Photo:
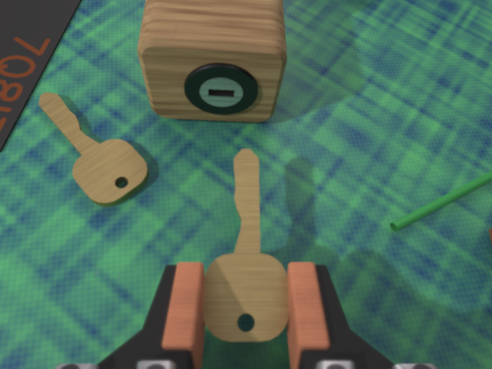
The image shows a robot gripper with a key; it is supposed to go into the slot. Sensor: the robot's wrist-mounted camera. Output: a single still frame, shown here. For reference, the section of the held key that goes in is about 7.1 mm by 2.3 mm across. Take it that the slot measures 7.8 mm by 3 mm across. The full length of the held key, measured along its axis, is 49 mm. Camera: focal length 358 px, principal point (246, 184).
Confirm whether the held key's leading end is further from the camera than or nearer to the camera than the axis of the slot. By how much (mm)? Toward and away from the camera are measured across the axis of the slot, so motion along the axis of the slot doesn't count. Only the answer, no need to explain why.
further, 1.2 mm
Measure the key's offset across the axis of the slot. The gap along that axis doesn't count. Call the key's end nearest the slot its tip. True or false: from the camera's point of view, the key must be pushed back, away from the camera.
False
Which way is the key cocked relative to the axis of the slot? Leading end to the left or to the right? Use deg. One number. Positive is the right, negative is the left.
0
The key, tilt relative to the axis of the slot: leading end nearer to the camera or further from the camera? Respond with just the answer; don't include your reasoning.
nearer
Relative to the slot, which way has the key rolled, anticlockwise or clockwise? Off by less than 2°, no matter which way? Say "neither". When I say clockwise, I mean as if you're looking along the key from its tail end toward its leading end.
anticlockwise
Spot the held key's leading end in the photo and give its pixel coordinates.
(246, 150)
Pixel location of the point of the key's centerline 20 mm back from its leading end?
(246, 218)
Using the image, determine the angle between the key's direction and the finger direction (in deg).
28°
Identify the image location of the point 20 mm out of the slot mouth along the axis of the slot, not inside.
(219, 149)
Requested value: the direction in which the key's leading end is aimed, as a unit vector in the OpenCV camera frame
[0.00, -0.92, 0.39]
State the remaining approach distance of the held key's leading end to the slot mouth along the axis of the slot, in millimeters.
19.5 mm
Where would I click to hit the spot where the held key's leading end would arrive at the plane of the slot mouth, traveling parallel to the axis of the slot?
(245, 96)
